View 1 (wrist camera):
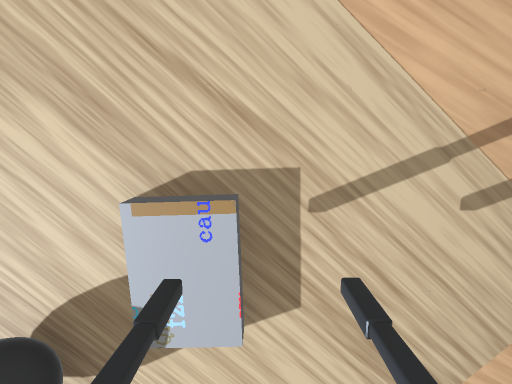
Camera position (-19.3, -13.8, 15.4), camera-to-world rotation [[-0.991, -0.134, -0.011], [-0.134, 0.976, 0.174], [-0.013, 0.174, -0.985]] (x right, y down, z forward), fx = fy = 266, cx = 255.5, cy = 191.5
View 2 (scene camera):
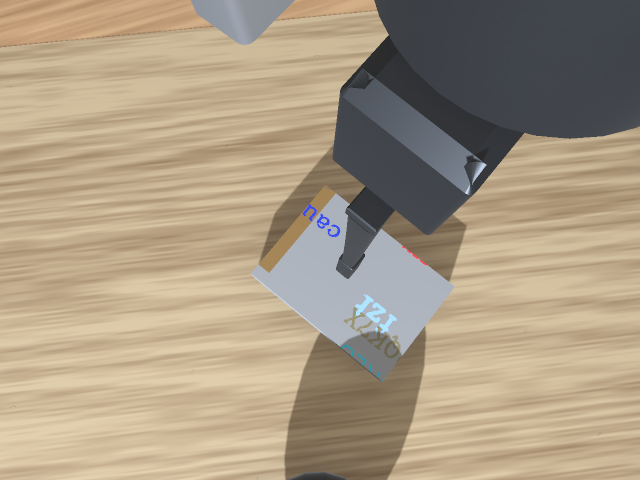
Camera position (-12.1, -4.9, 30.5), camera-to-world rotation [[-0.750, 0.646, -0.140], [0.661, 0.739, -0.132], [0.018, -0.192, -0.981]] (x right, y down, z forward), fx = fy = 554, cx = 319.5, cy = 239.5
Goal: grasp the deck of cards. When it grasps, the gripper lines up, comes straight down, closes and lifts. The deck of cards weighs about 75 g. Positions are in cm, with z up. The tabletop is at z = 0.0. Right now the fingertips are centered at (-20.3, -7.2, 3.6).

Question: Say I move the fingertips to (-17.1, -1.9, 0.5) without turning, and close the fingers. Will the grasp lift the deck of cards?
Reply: Yes

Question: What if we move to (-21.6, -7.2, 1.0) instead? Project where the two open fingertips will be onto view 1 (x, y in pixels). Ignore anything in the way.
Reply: (219, 265) and (350, 264)

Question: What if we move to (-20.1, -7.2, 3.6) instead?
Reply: (178, 285) and (336, 284)

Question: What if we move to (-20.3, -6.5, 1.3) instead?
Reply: (192, 276) and (326, 275)

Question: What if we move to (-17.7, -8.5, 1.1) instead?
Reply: (152, 237) and (287, 235)

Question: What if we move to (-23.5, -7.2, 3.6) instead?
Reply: (248, 295) and (406, 294)

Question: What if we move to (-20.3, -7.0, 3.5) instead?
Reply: (183, 288) and (338, 287)
